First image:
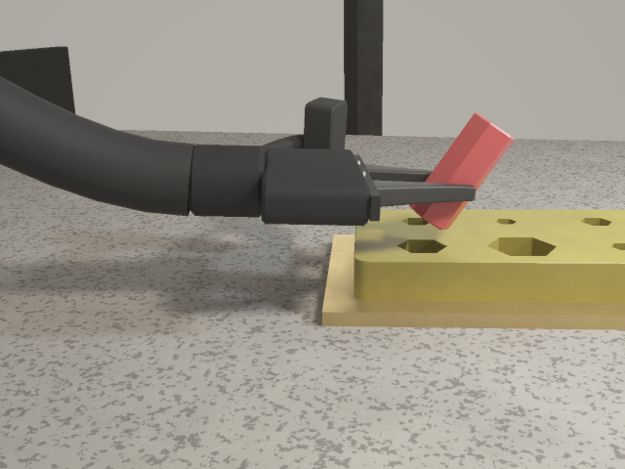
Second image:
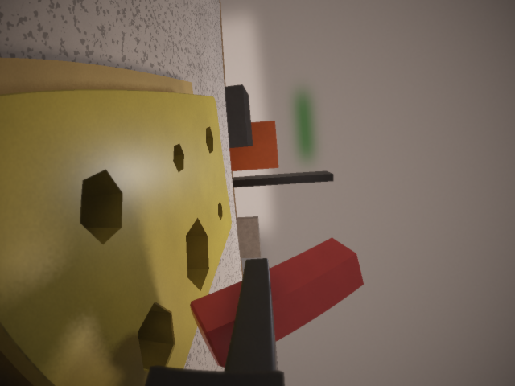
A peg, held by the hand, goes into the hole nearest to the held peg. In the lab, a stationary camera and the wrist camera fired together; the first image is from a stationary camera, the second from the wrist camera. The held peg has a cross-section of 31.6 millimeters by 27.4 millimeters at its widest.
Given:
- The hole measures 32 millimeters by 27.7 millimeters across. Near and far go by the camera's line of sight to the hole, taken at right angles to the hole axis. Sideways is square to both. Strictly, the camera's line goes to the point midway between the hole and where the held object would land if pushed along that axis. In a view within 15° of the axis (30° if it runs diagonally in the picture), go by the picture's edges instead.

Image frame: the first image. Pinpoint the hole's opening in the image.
(422, 245)
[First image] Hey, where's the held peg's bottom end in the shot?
(427, 218)
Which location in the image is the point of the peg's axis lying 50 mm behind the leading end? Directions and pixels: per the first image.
(474, 154)
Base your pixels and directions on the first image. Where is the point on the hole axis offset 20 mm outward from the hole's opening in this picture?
(422, 216)
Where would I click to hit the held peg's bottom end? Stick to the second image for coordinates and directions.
(204, 337)
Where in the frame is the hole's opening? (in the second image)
(158, 339)
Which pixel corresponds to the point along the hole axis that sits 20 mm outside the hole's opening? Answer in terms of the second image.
(205, 345)
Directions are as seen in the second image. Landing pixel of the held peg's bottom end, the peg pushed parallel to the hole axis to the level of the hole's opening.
(160, 332)
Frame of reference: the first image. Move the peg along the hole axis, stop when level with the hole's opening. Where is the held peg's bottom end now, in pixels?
(427, 245)
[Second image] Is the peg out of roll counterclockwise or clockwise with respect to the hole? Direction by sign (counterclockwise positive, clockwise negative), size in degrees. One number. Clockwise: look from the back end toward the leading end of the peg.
6
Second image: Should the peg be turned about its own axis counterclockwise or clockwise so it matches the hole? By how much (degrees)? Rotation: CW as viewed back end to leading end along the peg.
Clockwise, 6 degrees
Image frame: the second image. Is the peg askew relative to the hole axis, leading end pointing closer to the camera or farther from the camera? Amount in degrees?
Closer, 20 degrees
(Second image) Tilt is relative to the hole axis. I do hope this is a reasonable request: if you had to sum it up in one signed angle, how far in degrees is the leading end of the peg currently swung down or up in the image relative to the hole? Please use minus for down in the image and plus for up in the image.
-28°
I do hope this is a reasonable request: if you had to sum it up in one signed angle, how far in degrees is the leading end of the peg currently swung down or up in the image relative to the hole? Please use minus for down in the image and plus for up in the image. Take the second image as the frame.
-28°
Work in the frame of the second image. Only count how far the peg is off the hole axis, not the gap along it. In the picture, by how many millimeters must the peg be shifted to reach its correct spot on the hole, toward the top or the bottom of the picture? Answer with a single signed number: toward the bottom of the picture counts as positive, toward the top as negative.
+3.2 mm
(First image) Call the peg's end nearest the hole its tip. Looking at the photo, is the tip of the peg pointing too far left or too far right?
It's pointing too far left.
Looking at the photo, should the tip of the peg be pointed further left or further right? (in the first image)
It should be pointed further right.
